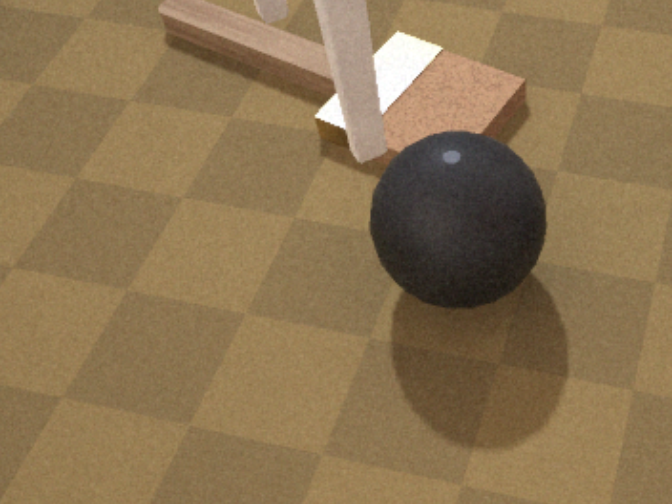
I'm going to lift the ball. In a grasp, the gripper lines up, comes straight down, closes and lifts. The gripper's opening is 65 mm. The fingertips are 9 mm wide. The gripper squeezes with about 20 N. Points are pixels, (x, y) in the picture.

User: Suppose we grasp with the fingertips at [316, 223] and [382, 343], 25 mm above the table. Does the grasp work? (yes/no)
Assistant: no
